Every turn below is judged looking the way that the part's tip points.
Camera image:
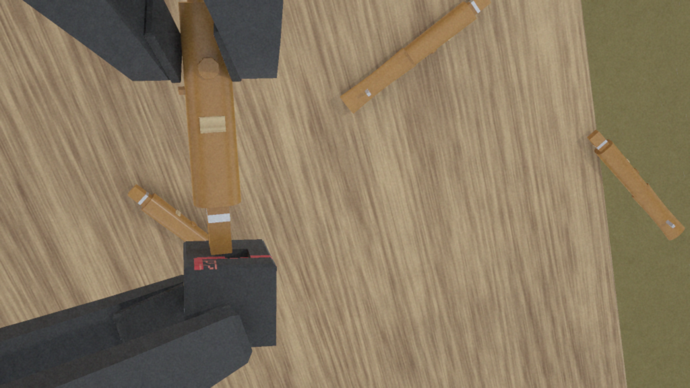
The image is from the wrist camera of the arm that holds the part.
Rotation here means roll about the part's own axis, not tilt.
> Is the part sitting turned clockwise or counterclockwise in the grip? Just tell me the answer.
Counterclockwise

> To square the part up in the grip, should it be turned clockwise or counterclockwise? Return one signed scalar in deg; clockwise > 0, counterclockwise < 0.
13
